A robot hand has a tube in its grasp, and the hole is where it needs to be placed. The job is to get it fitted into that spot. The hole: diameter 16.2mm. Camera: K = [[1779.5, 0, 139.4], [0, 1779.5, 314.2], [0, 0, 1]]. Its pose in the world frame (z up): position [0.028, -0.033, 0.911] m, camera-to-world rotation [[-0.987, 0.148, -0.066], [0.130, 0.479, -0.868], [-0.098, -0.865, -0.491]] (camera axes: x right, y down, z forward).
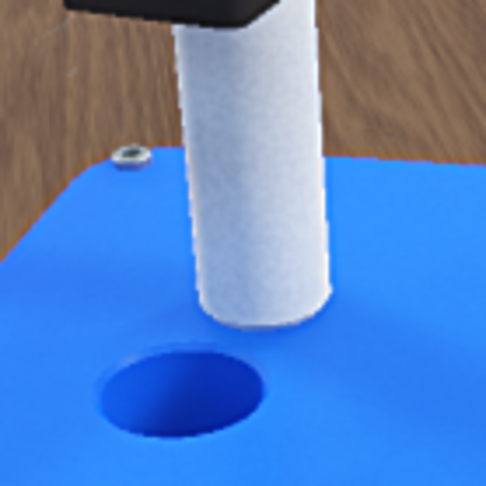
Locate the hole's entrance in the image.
(181, 387)
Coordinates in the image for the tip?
(264, 300)
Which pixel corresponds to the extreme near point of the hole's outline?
(183, 433)
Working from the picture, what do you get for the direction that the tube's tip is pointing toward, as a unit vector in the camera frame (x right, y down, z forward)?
[0.10, 0.86, 0.50]
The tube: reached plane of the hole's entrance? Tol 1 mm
yes
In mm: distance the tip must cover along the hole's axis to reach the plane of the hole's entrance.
0 mm
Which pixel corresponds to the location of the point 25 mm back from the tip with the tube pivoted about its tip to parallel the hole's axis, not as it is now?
(248, 78)
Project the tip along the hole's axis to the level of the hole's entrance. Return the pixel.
(265, 302)
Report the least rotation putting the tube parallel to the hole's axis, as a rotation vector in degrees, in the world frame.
[0, 0, 0]
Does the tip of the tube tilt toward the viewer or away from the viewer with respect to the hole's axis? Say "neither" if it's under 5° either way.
neither
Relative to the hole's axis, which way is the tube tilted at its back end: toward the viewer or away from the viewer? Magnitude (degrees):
0°
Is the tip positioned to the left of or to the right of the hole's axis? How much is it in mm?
right, 9 mm
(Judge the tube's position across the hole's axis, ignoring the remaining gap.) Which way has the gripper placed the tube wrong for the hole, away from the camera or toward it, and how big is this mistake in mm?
Away from the camera, 15 mm.
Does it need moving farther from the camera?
No.
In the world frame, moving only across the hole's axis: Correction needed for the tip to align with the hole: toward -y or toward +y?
+y
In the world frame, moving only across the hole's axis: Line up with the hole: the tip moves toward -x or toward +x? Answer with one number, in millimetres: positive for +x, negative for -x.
11
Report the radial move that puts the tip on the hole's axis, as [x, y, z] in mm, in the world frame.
[11.1, 14.1, 0.0]
